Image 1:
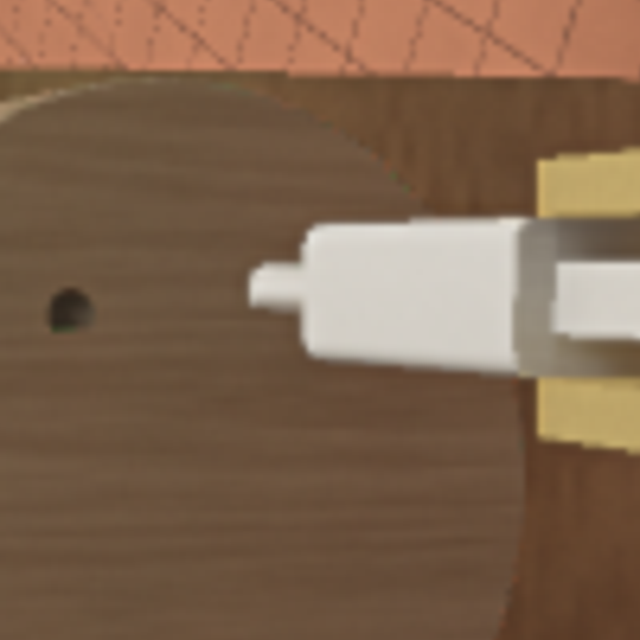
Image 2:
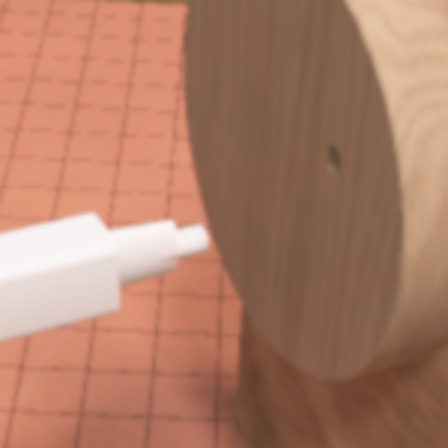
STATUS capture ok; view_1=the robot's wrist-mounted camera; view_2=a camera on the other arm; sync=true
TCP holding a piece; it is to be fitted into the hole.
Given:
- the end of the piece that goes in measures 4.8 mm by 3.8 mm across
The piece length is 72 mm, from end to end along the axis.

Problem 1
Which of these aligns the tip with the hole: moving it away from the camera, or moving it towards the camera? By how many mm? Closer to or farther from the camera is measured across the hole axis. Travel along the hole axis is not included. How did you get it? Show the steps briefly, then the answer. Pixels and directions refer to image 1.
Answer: Image 1: tip at (270, 290), hole at (71, 314)
Image 2: tip at (202, 239), hole at (333, 160)
Let g be the gap along the axis, d the offset away from image 1's camera, and s the offset downward in image 1
s ≈ -3.2 mm
In image 1 it looks 17.9 mm out along the axis: 0.42 g + 0.91 d + 0.02 s = 17.9
In image 2 it looks 24.5 mm out along the axis: 0.88 g + 0.29 d + 0.37 s = 24.5
Solving: g = 26.7 mm, d = 7.4 mm
Answer: Towards, 7.4 mm
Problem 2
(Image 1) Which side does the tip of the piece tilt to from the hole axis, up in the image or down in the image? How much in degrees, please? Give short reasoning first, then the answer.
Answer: Tip at (270, 290)
30 mm back along its center line: (471, 294)
If it were straight, that would be at (471, 294)
The difference has a component of 0.0 px down in the image
At about 12.9 px/mm, that's 0.0 / 12.9 = 0.0 mm
Its tail end leans asin(0.0 / 30) = 0° that way
Answer: 0°
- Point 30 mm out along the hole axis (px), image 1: (213, 322)
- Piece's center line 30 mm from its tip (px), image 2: (35, 280)
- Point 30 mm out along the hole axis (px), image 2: (178, 196)
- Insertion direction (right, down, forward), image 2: [0.88, -0.29, 0.38]
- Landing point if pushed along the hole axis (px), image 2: (336, 205)
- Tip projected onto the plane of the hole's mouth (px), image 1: (138, 287)
